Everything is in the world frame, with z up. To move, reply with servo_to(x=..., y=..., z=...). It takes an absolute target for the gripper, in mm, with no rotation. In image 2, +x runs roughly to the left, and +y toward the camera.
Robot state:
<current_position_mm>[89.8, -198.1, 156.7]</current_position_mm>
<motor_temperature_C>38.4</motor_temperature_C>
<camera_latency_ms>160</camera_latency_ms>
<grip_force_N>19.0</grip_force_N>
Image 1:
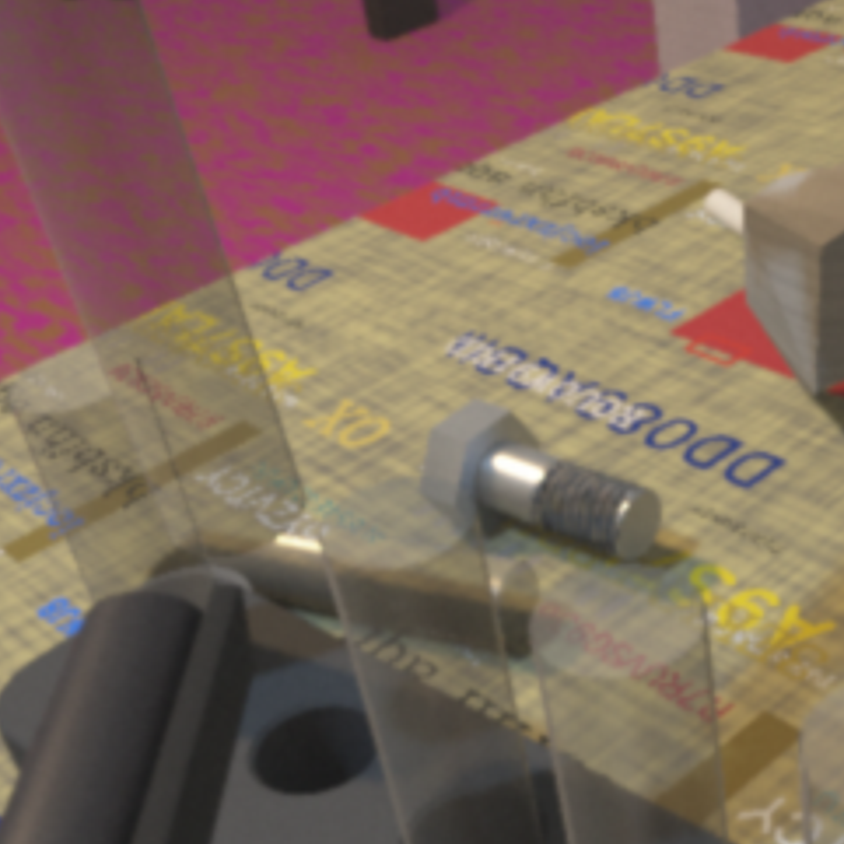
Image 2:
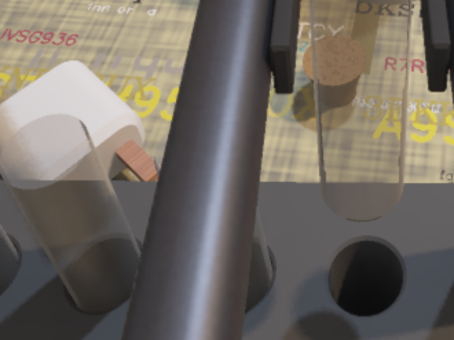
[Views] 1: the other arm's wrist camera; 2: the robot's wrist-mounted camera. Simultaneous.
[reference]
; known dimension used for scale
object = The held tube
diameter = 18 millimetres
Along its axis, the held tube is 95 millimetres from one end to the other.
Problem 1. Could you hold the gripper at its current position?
servo_to(x=89.8, y=-198.1, z=156.7)
